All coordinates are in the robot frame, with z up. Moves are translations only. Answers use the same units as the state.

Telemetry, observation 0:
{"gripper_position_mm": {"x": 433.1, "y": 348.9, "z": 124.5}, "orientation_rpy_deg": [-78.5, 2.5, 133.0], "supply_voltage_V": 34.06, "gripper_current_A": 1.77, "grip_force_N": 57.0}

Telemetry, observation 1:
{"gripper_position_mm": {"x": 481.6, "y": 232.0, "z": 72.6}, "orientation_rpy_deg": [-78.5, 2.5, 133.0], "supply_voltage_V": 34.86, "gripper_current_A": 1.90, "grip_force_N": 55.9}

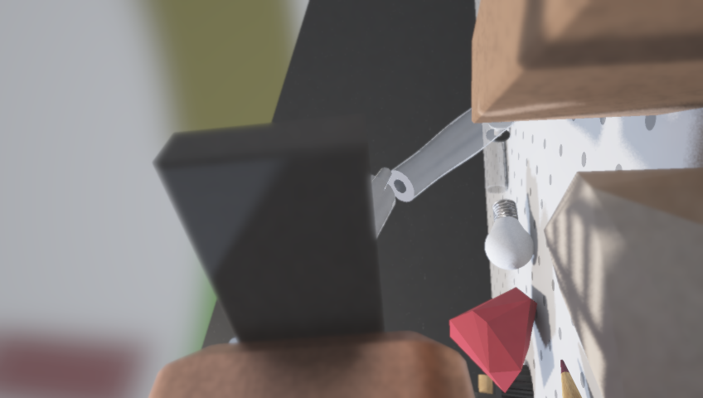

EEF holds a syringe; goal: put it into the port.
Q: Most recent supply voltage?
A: 34.86 V
